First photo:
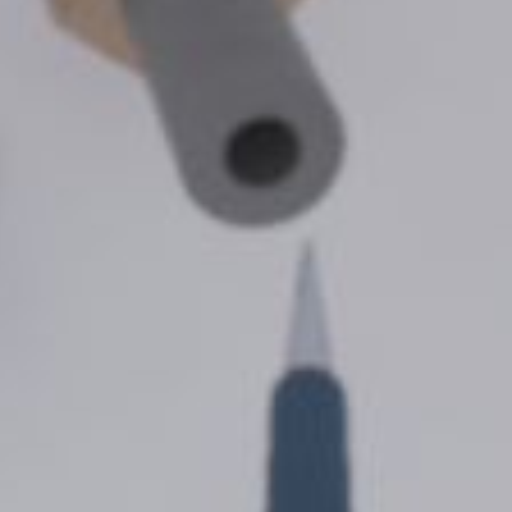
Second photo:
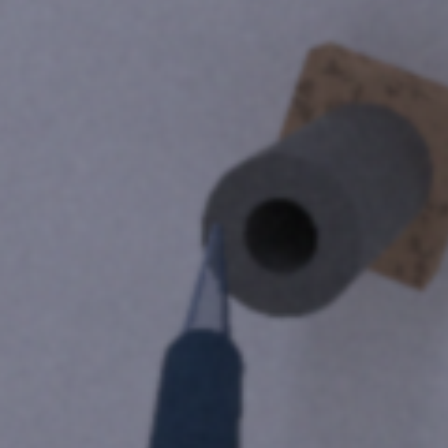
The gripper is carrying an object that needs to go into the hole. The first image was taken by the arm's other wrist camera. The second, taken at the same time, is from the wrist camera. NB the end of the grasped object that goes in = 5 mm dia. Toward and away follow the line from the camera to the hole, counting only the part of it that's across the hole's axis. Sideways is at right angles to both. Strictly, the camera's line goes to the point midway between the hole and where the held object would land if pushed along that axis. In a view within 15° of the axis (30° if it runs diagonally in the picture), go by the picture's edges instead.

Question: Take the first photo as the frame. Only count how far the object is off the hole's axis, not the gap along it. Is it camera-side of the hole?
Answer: No.
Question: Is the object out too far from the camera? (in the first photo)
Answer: Yes
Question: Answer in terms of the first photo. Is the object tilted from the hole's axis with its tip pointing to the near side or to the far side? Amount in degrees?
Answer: 15° to the far side
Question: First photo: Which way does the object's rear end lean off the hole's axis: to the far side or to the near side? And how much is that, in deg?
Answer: 15° to the near side
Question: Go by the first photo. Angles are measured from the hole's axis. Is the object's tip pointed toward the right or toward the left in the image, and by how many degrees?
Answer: Toward the right, 9°
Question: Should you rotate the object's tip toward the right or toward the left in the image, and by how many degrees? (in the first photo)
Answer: Toward the left, 9°
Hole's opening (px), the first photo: (262, 153)
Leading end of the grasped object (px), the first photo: (308, 243)
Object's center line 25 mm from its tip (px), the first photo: (308, 342)
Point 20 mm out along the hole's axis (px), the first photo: (305, 250)
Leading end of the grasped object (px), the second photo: (217, 227)
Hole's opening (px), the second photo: (280, 236)
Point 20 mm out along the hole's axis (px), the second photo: (225, 278)
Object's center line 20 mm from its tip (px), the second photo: (210, 294)
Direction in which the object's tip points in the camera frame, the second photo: [0.00, -0.20, 0.98]
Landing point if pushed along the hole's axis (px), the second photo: (250, 205)
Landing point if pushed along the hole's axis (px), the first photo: (282, 185)
